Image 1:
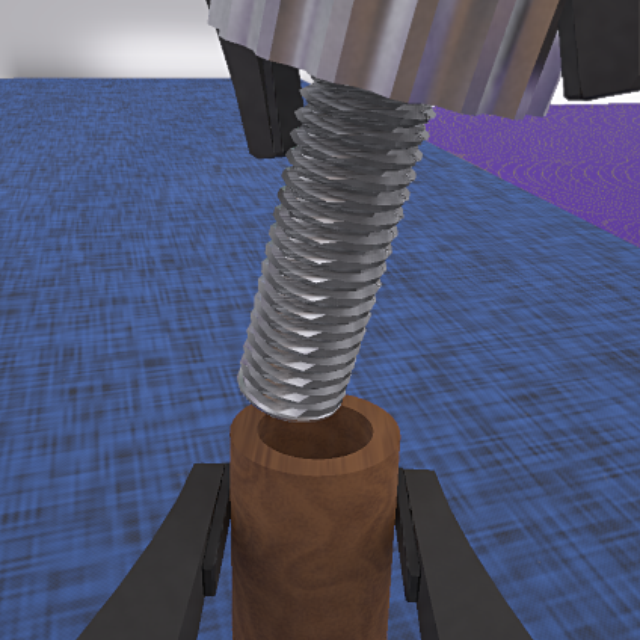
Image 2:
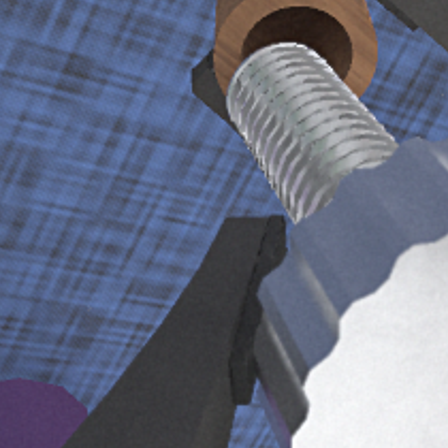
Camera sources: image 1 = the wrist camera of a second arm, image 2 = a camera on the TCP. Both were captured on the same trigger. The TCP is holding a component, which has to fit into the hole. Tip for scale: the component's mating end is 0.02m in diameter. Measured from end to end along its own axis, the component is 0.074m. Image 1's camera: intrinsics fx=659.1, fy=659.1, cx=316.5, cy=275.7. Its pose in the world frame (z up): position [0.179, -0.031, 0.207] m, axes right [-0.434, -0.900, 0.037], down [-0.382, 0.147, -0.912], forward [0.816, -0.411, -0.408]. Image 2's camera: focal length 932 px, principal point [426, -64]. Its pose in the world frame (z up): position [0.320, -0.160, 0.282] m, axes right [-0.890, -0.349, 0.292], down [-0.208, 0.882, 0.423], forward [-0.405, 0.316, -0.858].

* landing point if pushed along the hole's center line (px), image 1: [289, 424]
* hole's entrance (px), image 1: [315, 428]
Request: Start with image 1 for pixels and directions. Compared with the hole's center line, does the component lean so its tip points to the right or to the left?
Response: left
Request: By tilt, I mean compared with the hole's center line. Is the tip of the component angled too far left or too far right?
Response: Too far left
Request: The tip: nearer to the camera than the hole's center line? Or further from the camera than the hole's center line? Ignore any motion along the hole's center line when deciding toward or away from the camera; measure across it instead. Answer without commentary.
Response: further
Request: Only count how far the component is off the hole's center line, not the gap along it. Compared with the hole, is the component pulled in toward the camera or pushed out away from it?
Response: Pushed out
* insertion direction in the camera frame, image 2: [-0.19, -0.34, 0.92]
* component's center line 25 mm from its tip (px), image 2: [329, 159]
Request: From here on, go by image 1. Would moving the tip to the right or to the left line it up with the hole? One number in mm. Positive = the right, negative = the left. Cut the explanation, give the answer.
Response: 5
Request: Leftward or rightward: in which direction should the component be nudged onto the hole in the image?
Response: Rightward
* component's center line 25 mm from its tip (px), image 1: [322, 268]
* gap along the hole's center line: 7 mm
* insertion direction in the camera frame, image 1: [-0.03, 0.96, 0.27]
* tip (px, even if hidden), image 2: [277, 89]
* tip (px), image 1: [290, 388]
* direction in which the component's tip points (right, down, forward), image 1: [-0.23, 0.86, 0.46]
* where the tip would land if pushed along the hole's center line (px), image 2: [275, 70]
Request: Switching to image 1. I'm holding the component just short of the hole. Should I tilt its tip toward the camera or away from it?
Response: Toward the camera.
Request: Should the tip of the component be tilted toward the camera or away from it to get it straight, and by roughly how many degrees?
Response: Toward the camera, 12°
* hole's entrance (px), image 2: [297, 56]
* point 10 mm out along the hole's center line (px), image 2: [300, 82]
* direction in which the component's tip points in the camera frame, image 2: [-0.46, -0.31, 0.83]
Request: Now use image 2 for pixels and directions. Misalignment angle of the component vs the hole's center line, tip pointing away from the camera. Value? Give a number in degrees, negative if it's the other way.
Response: -1
